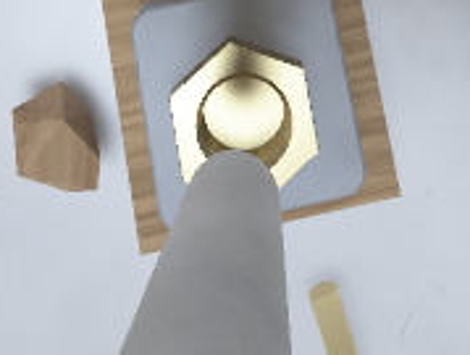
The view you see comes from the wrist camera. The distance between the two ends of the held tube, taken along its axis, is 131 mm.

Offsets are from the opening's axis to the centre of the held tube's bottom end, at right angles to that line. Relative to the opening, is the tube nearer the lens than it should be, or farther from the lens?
Farther

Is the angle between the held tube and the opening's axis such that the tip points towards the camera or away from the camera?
Away

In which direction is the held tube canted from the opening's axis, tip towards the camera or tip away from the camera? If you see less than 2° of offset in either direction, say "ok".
Away

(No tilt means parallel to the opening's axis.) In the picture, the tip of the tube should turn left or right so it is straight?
left

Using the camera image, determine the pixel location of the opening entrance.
(244,124)

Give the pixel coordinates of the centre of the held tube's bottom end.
(232,204)

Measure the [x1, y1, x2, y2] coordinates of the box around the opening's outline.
[201, 78, 286, 170]

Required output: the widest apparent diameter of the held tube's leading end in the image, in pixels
113 px

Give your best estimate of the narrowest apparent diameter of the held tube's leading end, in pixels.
96 px

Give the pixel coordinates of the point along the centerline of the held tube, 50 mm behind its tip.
(222,270)

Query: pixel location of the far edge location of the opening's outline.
(243,170)

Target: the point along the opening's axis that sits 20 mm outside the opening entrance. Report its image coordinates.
(244,150)

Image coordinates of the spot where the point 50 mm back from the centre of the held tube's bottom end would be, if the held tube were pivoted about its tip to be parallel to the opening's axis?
(228,329)

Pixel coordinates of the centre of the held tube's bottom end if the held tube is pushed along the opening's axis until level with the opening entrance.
(234,133)
